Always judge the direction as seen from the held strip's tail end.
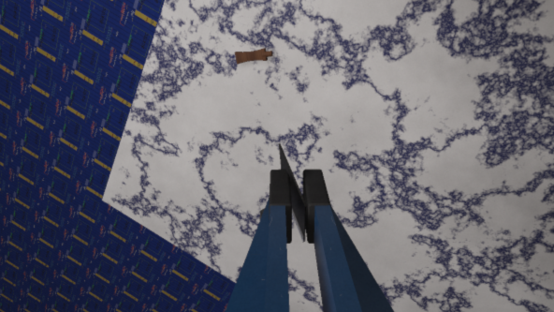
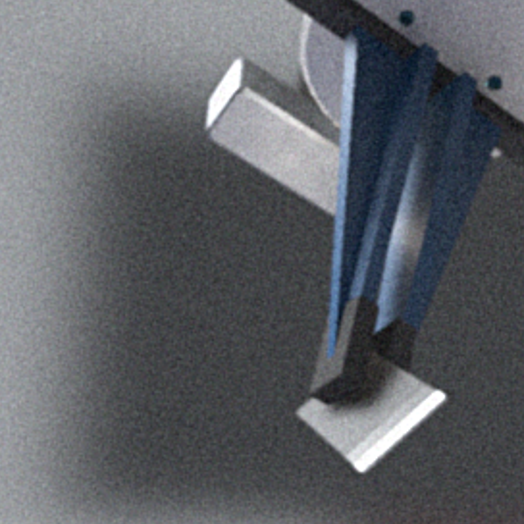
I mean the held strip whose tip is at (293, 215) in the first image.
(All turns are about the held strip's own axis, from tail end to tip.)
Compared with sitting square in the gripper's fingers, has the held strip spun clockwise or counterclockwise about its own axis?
Counterclockwise
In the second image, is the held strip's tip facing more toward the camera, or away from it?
Toward
